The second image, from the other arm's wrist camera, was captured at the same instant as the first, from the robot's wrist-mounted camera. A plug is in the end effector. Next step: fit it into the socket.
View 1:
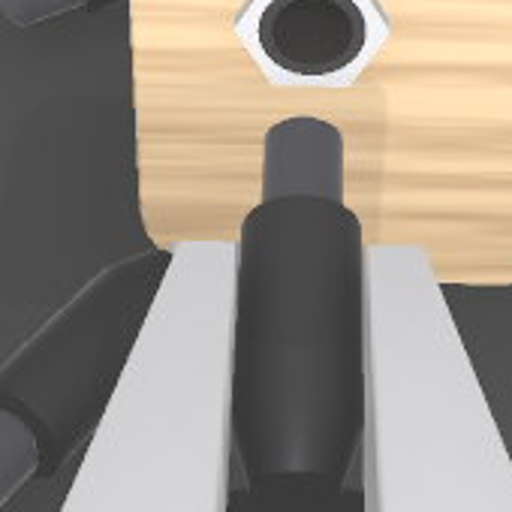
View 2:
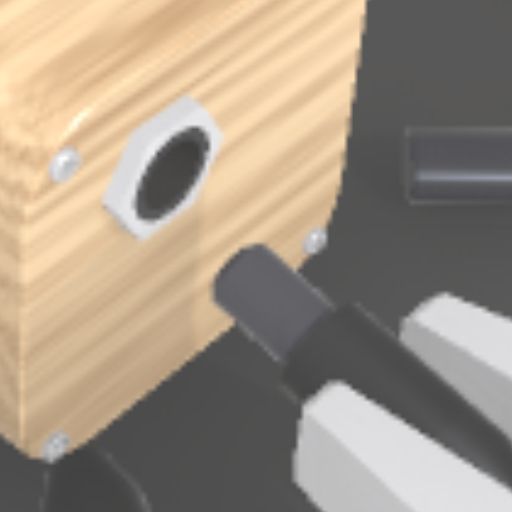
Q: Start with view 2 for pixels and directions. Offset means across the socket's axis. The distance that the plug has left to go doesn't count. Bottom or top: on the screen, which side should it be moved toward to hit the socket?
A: top

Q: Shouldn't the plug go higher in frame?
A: Yes

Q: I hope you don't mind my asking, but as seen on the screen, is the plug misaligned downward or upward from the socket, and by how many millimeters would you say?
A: Downward, 4.9 mm

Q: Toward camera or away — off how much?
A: 5.1 mm away from the camera.

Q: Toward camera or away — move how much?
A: 5.1 mm toward the camera.

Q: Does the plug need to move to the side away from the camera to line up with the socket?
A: No

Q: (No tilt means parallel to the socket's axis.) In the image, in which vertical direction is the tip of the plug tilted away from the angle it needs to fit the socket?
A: Up

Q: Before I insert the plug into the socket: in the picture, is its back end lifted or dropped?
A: Dropped

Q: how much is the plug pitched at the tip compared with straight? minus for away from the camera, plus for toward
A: +9°

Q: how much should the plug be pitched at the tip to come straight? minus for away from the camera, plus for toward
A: -9°

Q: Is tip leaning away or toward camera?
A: toward
